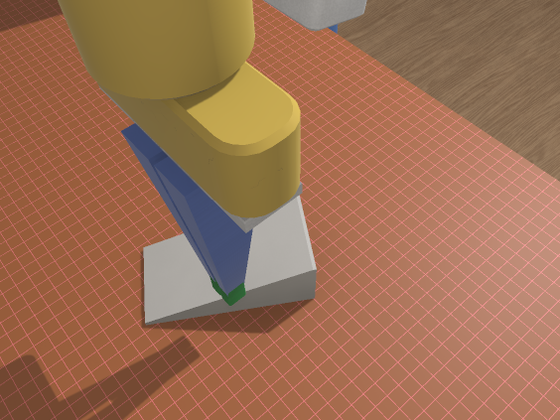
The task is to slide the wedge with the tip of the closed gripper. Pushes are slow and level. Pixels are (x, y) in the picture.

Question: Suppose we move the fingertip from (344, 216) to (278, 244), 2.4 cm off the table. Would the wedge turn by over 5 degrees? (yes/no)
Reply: no
